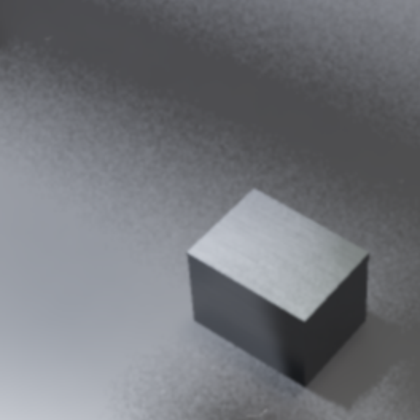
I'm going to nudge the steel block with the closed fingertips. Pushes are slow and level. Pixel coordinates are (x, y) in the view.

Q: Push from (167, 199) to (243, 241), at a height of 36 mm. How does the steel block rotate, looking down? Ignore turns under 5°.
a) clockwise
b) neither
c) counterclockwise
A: b
